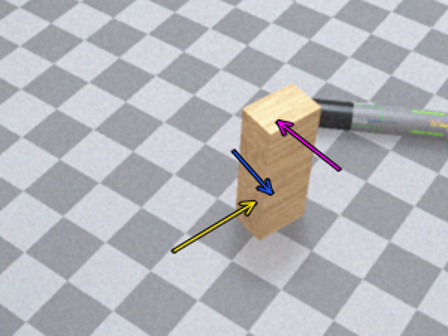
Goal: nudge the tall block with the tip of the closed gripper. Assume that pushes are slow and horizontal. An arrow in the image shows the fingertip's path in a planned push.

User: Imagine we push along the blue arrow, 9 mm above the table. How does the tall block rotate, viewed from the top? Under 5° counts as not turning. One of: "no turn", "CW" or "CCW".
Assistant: CW
